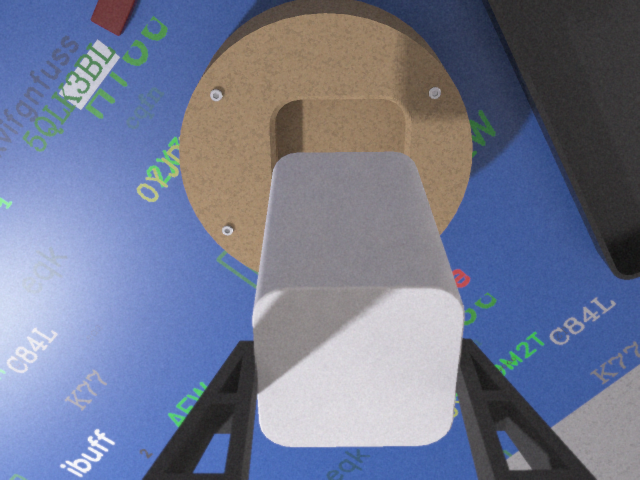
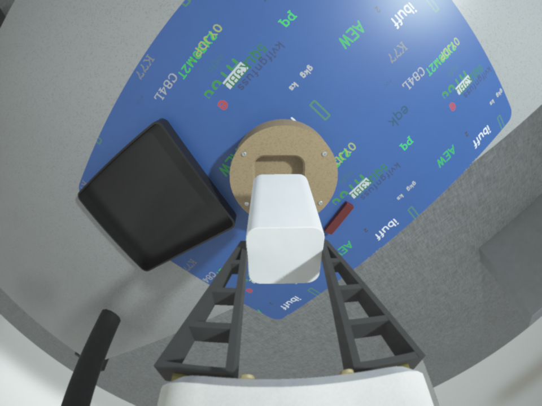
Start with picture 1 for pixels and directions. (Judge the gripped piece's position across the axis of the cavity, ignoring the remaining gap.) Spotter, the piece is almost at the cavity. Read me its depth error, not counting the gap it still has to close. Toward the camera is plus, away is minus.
-1 mm
